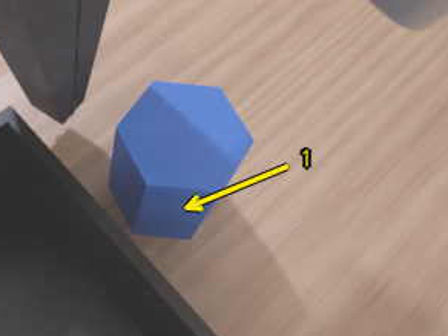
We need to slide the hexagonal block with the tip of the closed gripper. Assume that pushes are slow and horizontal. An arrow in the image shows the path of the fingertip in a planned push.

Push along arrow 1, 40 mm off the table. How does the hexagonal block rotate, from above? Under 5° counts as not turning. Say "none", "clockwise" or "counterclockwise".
clockwise

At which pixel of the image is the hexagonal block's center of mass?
(173, 165)

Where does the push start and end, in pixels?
From (286, 166) to (187, 207)
